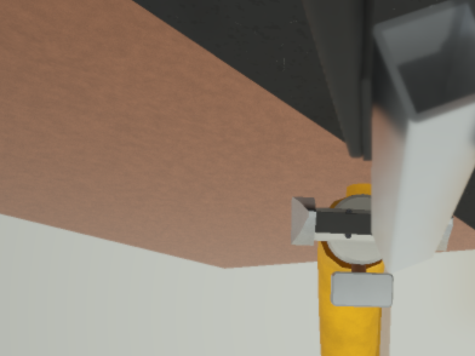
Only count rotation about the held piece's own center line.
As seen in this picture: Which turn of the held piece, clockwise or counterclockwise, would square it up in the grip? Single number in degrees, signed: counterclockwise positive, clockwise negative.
-23.5
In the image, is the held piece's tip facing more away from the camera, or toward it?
Away
